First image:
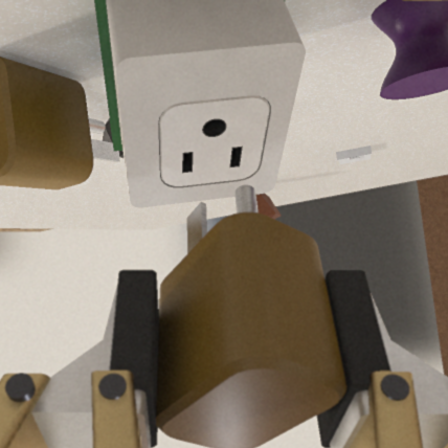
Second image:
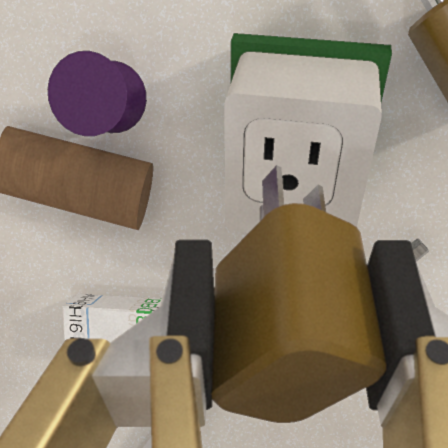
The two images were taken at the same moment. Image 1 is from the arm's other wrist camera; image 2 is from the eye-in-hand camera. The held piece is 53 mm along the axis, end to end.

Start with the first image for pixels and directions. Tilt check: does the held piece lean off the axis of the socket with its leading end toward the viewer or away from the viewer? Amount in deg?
away, 9 degrees
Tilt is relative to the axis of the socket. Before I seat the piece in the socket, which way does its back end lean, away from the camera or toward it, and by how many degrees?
Toward the camera, by 9 degrees.
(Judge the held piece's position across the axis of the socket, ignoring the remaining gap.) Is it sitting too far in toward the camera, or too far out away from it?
Too far out away from it
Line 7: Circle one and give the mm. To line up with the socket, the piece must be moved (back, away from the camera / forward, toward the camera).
Forward, toward the camera, 3.4 mm
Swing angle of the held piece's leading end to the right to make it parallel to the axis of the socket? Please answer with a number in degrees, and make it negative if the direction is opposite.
-7
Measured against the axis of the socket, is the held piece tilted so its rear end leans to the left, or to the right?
left
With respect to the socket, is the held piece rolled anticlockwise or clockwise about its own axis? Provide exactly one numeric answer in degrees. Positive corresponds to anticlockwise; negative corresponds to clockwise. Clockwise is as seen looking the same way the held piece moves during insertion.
-31
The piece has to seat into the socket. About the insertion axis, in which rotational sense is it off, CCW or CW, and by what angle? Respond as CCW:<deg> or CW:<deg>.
CW:31
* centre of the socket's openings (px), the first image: [213, 145]
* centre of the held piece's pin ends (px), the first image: [230, 206]
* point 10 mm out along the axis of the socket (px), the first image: [220, 175]
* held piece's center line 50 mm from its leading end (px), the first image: [245, 399]
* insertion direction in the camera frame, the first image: [-0.15, -0.83, 0.53]
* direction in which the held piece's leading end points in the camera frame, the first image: [0.01, -0.77, 0.64]
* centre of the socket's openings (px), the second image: [290, 166]
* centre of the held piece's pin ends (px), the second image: [280, 194]
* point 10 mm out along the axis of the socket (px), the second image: [286, 187]
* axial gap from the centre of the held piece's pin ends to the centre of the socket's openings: 17.2 mm
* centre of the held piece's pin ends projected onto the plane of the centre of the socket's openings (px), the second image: [286, 156]
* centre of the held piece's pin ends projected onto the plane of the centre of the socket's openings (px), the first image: [216, 154]
